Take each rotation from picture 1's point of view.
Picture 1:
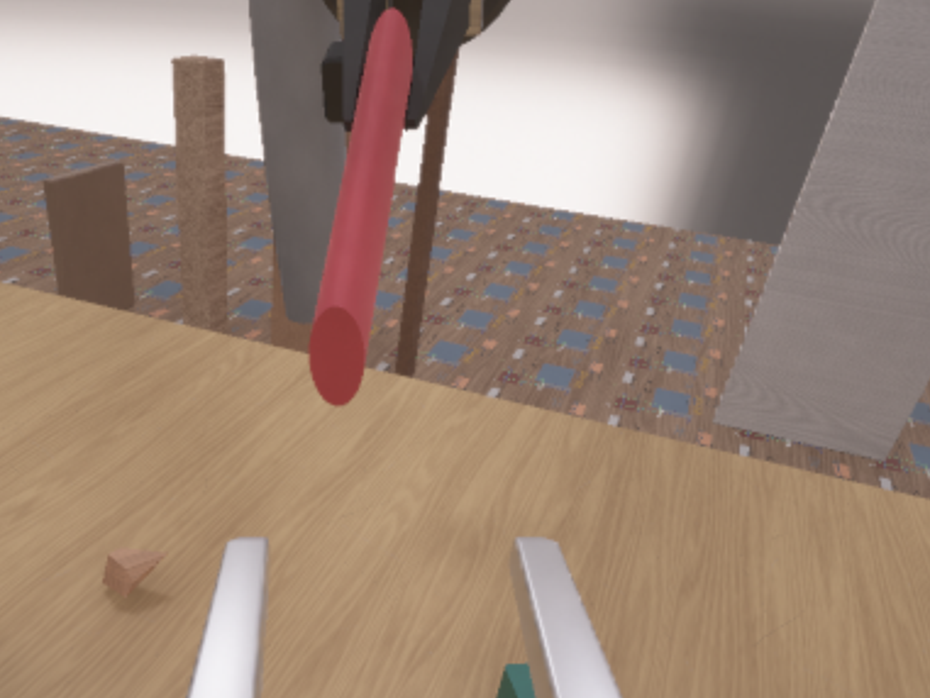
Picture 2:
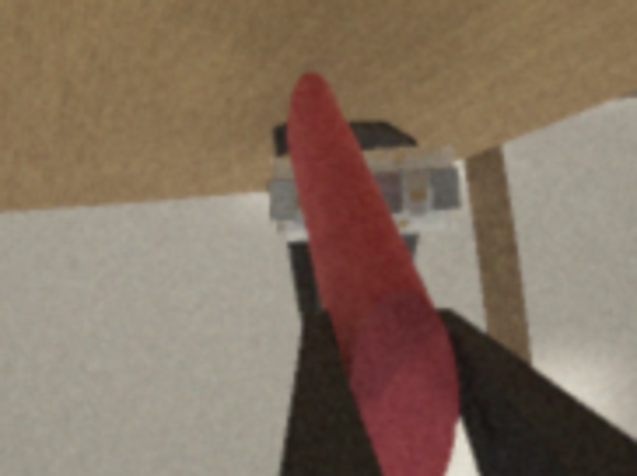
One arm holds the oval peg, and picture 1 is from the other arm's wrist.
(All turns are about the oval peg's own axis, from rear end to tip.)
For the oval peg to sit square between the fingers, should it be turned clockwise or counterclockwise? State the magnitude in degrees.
6.4° counterclockwise

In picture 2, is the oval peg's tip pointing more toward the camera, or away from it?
Away

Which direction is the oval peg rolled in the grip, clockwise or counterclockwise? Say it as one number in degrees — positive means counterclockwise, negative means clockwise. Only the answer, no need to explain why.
-6.4

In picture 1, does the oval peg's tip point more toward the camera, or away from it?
Toward
